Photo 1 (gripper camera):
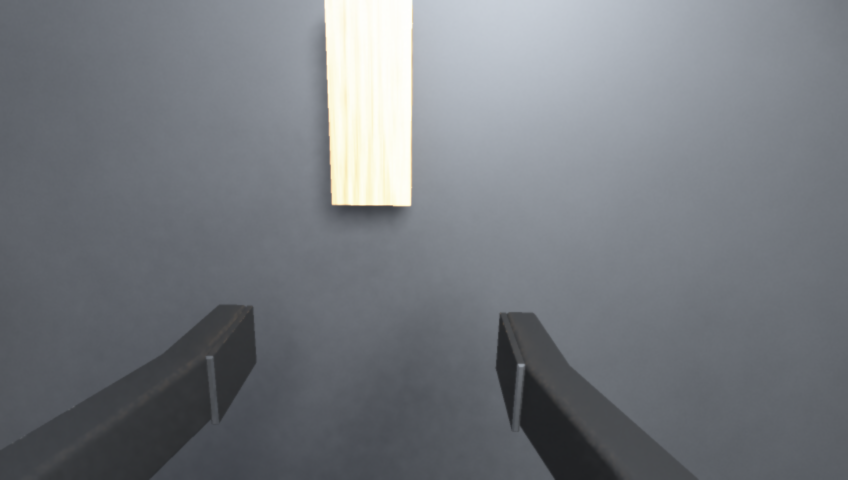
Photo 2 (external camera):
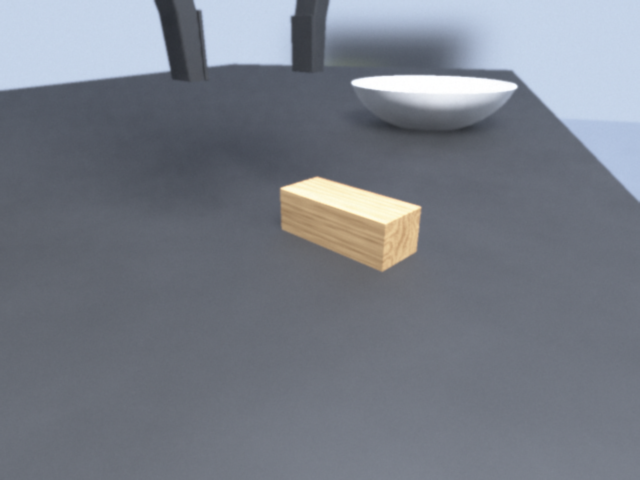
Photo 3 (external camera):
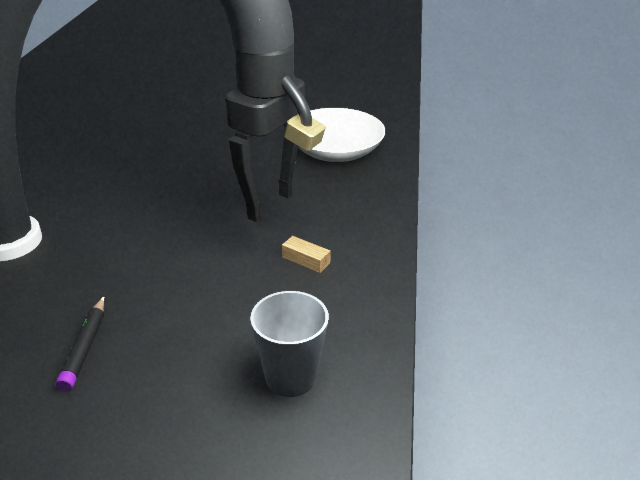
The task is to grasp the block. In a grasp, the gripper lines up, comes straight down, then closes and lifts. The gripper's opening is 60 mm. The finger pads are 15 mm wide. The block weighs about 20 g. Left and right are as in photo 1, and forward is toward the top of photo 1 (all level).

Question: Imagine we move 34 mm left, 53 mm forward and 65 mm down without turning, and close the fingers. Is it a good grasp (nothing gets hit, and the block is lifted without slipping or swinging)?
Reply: No

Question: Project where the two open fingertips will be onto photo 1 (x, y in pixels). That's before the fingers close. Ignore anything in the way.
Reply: (199, 106) and (376, 111)

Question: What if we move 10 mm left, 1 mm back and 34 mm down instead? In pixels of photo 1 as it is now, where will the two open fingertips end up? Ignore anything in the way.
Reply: (256, 288) and (449, 293)

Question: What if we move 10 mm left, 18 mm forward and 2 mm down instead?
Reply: (210, 264) and (457, 270)

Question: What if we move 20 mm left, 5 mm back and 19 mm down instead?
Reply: (205, 321) and (417, 327)
